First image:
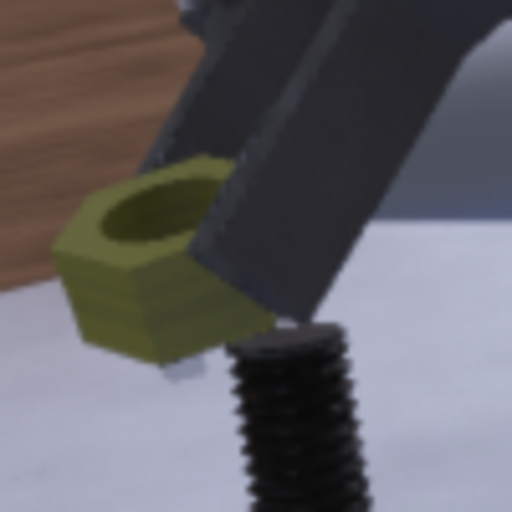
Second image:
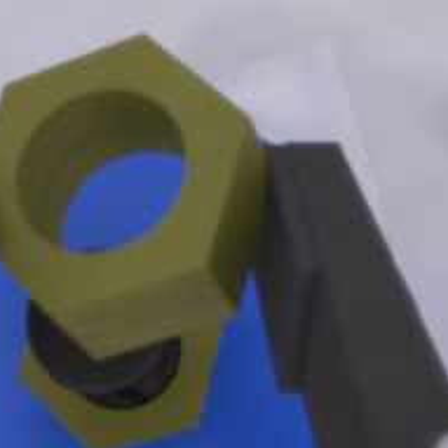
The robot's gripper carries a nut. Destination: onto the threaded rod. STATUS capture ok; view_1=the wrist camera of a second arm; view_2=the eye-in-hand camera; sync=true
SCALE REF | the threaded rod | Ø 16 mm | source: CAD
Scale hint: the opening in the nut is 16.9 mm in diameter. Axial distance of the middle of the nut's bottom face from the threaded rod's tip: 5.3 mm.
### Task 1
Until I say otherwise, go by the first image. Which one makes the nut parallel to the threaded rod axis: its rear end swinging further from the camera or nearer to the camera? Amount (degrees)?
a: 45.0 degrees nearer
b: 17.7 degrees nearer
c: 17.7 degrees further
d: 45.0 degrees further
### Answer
c
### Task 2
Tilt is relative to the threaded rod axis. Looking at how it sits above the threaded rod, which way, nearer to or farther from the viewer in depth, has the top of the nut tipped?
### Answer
Toward the viewer
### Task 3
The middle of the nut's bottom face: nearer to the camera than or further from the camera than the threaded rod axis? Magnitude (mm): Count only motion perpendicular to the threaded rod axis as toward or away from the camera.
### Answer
further, 0.9 mm
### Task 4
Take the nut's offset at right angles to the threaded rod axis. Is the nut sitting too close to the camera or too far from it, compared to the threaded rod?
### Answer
Too far
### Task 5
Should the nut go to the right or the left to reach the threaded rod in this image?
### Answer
The right
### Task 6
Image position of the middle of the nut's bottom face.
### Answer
(195,306)
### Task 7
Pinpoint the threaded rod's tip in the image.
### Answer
(285,335)
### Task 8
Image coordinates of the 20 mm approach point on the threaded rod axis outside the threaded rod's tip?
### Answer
(260,176)
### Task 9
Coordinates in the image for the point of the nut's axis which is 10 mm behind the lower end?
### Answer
(174,235)
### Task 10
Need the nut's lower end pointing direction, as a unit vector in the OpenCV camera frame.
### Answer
[0.26, 0.84, 0.47]
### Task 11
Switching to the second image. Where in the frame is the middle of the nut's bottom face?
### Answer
(139,226)
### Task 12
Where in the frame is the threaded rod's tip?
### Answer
(95,320)
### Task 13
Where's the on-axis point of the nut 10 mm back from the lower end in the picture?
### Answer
(110,185)
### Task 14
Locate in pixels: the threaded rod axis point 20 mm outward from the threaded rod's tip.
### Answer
(75,297)
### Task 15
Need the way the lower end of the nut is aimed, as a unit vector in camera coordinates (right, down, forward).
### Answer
[0.33, 0.37, 0.87]
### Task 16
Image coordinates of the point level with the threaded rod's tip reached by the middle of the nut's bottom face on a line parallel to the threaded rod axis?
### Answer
(142,235)
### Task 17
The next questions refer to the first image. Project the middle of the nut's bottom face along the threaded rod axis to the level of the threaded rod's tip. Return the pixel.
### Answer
(202,347)
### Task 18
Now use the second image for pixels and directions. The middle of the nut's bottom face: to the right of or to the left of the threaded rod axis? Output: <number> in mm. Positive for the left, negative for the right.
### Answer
-5.1
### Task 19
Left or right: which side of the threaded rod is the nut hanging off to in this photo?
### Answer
right
